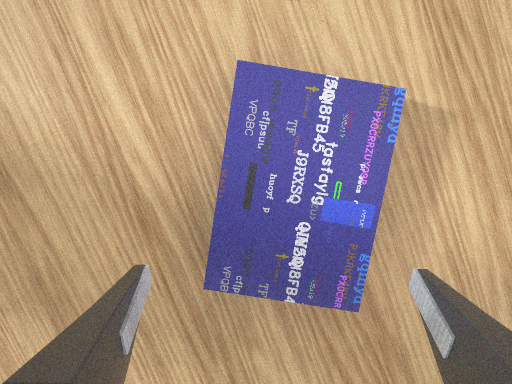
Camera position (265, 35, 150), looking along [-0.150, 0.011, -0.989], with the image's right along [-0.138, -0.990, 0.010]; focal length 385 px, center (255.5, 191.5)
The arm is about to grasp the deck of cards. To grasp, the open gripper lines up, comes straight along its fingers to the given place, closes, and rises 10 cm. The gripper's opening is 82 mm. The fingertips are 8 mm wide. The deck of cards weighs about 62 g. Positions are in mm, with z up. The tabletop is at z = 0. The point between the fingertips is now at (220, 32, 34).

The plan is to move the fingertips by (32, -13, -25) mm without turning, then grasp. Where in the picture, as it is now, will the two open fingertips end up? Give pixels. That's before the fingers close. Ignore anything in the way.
(187, 162) and (410, 166)

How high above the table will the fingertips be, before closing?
9 mm

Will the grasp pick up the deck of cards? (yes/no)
yes

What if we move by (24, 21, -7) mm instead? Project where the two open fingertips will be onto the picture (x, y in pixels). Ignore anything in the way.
(77, 204) and (330, 208)
